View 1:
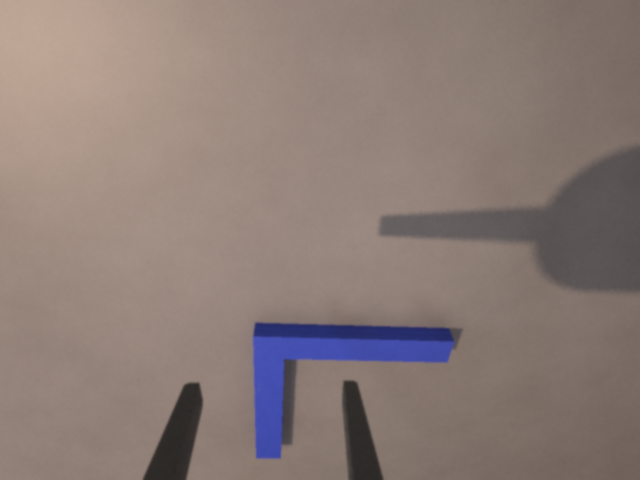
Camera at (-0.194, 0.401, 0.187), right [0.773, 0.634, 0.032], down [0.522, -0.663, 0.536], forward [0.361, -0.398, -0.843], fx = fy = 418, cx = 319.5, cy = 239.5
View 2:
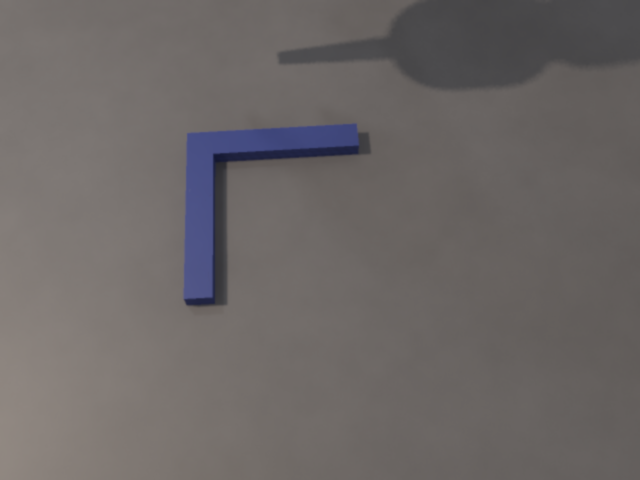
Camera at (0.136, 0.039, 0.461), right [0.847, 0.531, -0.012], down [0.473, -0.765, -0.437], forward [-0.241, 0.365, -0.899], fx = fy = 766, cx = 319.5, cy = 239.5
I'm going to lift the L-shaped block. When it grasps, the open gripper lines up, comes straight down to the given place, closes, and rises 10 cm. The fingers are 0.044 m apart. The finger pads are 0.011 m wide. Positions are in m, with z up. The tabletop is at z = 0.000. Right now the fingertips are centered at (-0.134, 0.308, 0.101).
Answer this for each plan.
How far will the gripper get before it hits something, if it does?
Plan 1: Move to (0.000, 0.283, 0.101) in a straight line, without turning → All the way
